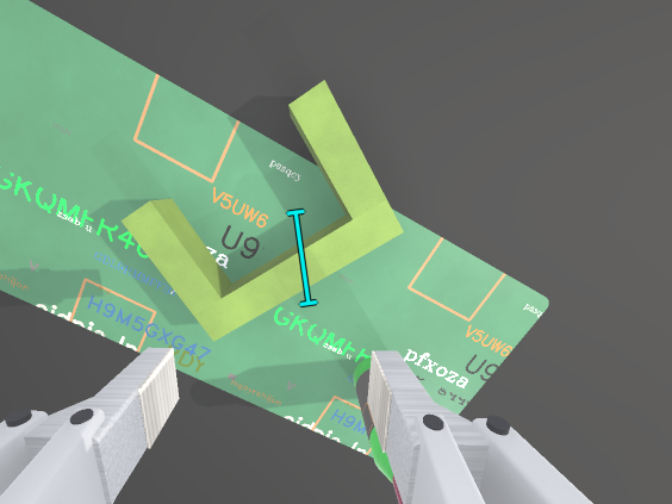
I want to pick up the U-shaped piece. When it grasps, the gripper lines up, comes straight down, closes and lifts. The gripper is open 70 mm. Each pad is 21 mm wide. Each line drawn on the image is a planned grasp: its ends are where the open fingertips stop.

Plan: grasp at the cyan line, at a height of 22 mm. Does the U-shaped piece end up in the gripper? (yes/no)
yes
